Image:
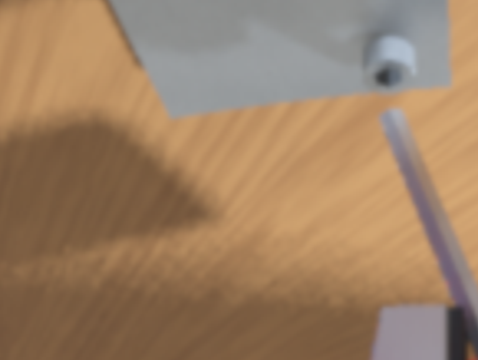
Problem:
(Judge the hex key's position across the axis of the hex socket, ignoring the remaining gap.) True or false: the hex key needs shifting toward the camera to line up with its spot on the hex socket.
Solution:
True
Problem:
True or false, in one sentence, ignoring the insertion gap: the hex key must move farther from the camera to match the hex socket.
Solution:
False, it must not move farther from the camera.
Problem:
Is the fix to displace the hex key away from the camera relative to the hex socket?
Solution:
No
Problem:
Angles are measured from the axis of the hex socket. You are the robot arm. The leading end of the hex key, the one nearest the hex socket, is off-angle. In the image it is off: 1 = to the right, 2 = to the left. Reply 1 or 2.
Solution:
2
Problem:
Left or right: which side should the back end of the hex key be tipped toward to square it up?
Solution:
Left
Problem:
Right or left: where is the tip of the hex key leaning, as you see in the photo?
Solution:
left
